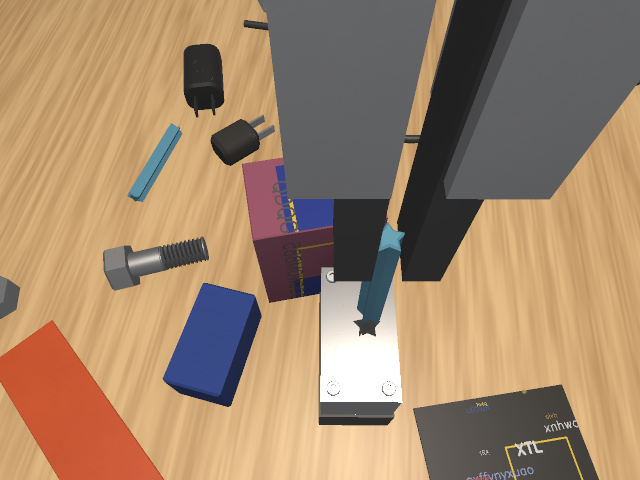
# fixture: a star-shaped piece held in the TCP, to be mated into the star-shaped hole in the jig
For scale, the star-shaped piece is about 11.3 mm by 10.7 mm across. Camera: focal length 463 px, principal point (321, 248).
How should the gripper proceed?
It's lined up and straight, so slide it straight in.
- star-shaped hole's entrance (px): (367, 325)
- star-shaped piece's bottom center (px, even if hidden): (369, 313)
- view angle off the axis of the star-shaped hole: 20°
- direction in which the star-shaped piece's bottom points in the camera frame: [0.00, 0.48, 0.88]
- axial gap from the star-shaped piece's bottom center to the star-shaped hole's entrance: 15.6 mm
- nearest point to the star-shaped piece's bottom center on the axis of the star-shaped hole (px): (370, 313)
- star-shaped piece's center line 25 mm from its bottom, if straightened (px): (375, 290)
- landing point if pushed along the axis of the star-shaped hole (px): (366, 325)
